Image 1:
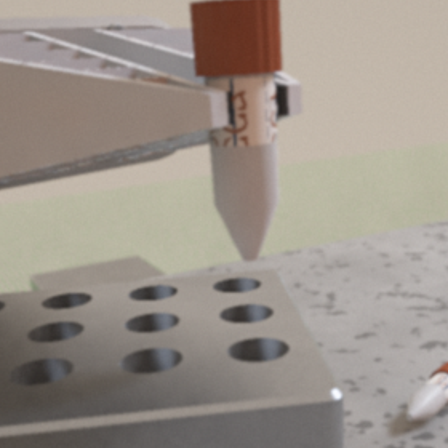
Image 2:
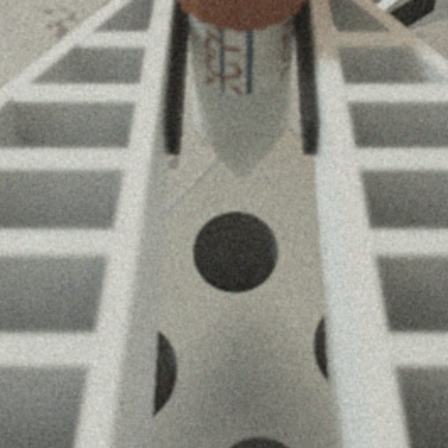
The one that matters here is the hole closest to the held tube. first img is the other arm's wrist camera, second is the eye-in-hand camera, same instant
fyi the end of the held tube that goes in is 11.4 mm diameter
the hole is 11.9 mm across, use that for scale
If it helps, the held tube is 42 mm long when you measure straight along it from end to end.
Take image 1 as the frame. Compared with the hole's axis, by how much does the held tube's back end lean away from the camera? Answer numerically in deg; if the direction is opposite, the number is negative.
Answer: 0

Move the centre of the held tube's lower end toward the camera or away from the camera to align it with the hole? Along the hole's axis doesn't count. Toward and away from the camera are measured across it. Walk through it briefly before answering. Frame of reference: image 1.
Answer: Image 1: tip at (250,259), hole at (258,349)
Image 2: tip at (241,168), hole at (235,250)
Let g be the gap along the axis, d the offset away from image 1's camera, and s the offset to the right in image 1
s ≈ -0.5 mm
In image 1 it looks 16.4 mm out along the axis: 0.92 g + 0.39 d = 16.4
In image 2 it looks 9.4 mm out along the axis: 0.52 g - 0.59 d + 0.62 s = 9.4
Solving: g = 18.1 mm, d = -0.5 mm
Final answer: Away

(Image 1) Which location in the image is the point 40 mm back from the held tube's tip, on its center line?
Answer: (235,14)

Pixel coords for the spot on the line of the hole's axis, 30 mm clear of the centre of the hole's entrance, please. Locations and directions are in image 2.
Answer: (234,105)

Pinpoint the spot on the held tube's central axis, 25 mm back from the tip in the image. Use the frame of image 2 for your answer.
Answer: (241,25)

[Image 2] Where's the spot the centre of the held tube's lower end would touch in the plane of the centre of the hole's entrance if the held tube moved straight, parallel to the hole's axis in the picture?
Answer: (241,250)

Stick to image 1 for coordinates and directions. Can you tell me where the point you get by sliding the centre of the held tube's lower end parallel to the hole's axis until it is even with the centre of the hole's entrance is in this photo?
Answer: (255,351)
